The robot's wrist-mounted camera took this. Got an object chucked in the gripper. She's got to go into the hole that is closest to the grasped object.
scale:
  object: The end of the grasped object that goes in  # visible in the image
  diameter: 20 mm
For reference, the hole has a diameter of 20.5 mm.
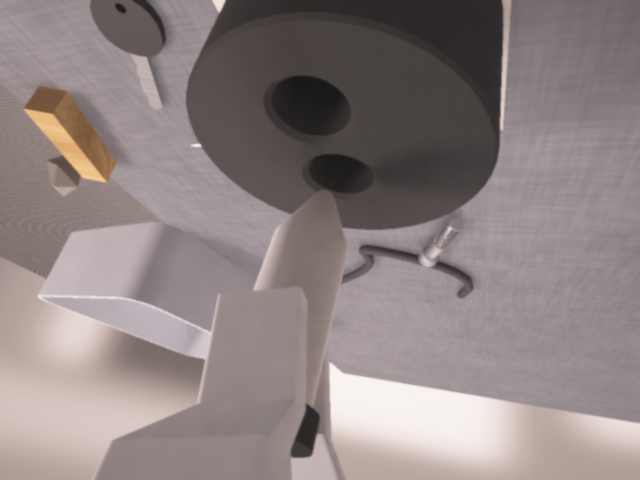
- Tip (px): (325, 196)
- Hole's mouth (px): (339, 179)
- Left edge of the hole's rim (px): (307, 171)
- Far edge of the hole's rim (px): (335, 196)
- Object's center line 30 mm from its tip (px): (299, 282)
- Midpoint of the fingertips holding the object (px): (281, 325)
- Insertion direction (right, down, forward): [0.21, -0.88, 0.43]
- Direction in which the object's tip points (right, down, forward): [0.22, -0.77, 0.59]
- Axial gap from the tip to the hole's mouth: 0.0090 m
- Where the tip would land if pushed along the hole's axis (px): (331, 170)
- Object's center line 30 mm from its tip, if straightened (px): (301, 292)
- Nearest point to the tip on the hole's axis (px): (334, 203)

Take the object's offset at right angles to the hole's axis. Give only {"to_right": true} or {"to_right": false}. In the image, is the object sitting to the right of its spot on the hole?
{"to_right": false}

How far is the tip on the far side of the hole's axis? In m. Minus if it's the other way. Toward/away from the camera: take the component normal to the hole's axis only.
-0.0031

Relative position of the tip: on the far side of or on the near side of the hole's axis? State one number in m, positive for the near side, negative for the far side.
0.0031

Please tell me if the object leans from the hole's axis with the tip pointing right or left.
Right

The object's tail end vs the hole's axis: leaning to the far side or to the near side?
Near side

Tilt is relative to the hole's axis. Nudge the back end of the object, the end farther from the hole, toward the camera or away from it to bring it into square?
Away from it
